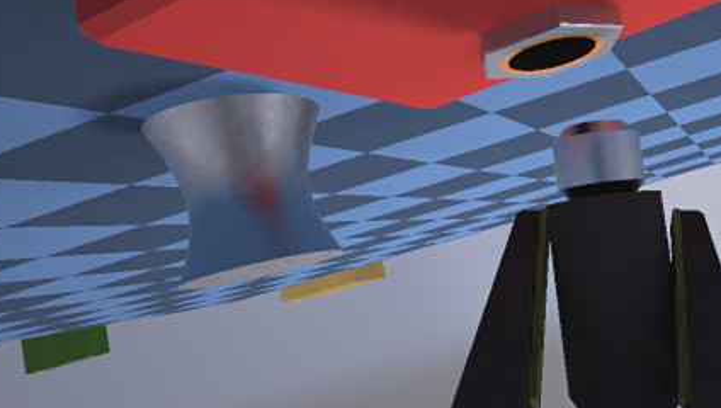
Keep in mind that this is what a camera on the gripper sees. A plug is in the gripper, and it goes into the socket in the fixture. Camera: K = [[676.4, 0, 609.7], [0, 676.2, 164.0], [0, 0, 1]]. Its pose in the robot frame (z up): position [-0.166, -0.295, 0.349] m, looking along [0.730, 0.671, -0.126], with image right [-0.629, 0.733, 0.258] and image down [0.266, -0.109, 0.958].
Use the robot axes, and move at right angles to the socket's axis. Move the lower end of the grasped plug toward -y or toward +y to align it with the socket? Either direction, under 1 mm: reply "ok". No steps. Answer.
-y
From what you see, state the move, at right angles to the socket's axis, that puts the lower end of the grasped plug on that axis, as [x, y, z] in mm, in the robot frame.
[2.4, -3.4, 0.0]
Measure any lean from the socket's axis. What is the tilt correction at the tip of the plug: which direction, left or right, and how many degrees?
Left, 7°
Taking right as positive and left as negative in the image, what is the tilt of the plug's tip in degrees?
7°
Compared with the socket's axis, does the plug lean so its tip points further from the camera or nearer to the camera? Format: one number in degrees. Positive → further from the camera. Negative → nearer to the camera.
-1
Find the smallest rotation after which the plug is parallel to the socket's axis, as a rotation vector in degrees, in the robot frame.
[-5, -5, 0]
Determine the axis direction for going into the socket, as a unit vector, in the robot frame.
[0.00, 0.00, -1.00]
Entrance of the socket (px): (552, 54)
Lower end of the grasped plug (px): (593, 126)
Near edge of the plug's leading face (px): (592, 120)
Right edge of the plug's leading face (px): (624, 122)
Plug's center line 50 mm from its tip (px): (629, 395)
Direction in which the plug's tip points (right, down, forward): [-0.13, -0.98, 0.12]
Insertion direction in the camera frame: [-0.26, -0.96, 0.13]
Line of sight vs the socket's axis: 73°
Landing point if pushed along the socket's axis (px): (573, 49)
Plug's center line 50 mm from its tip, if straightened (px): (664, 388)
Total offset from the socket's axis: 4.1 mm
